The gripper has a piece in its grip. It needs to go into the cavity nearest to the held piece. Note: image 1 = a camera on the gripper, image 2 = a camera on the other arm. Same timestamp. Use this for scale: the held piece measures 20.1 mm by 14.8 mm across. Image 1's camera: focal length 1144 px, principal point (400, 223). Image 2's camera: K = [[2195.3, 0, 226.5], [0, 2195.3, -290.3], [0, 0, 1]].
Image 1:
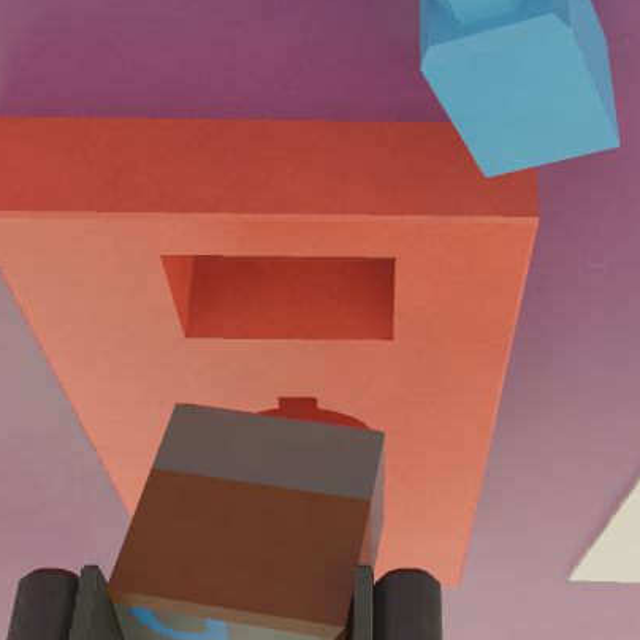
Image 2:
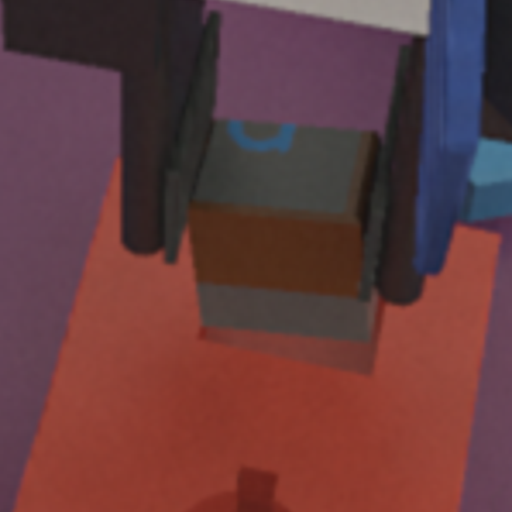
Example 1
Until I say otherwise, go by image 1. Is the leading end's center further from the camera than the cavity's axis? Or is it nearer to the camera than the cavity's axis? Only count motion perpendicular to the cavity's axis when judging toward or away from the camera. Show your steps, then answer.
Image 1: leading end at (285, 457), cavity at (283, 300)
Image 2: leading end at (296, 290), cavity at (297, 297)
Let g be the gap along the axis, d the offset away from image 1's camera, and s the offset to the right in image 1
s ≈ 1.1 mm
In image 1 it looks 15.4 mm out along the axis: 0.87 g + 0.49 d = 15.4
In image 2 it looks 0.7 mm out along the axis: 0.46 g - 0.87 d - 0.18 s = 0.7
Solving: g = 14.1 mm, d = 6.4 mm
So: Further
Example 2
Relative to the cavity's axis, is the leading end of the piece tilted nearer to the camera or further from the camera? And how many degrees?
12 degrees further
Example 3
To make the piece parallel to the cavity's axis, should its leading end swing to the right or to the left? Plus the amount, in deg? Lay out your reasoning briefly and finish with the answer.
Leading end at (285, 457)
10 mm back along its center line: (260, 547)
If it were straight, that would be at (279, 558)
The difference has a component of 19.5 px to the left
At about 10.81 px/mm, that's 19.5 / 10.81 = 1.8 mm
Its tail end leans asin(1.8 / 10) = 10° that way, so its leading end points to the right
So: 10 degrees left
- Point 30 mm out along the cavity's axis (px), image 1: (263, 604)
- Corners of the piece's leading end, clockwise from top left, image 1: (186, 403), (378, 430), (378, 508), (200, 482)
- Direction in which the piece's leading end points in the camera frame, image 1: [0.16, -0.68, 0.72]
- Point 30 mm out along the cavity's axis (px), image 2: (309, 174)
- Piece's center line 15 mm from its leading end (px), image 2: (287, 201)
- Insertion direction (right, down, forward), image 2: [-0.02, 0.67, 0.74]
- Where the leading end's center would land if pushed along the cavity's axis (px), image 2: (291, 344)
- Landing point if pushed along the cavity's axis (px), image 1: (293, 330)
